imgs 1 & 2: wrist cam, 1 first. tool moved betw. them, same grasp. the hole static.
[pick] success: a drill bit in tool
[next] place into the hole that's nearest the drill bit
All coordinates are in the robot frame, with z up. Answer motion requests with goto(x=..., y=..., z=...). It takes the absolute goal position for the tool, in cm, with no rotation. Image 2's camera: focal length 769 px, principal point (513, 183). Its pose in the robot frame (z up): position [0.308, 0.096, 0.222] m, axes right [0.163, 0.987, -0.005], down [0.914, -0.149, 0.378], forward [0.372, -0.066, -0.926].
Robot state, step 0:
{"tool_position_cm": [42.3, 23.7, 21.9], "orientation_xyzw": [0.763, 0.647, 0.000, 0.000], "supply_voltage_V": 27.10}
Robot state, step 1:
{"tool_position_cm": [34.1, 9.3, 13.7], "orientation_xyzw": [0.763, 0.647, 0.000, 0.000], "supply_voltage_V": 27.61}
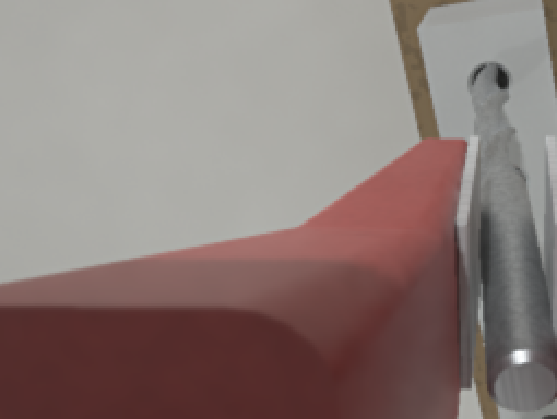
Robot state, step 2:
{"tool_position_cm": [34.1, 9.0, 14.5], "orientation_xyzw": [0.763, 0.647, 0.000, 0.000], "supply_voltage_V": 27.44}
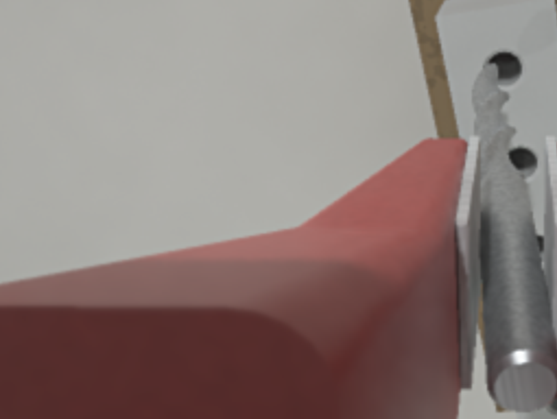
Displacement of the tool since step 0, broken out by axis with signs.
[-8.2, -14.7, -7.4]
